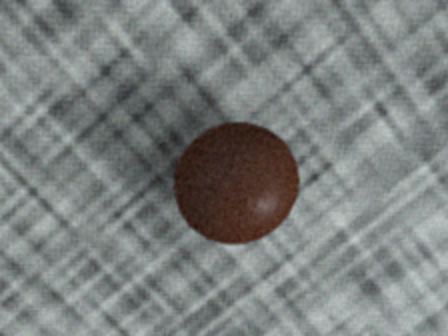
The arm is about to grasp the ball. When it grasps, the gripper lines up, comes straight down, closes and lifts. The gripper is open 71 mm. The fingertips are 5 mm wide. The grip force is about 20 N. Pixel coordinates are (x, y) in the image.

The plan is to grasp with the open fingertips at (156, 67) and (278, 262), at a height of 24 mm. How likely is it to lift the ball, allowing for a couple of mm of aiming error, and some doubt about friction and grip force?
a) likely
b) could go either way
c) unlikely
b
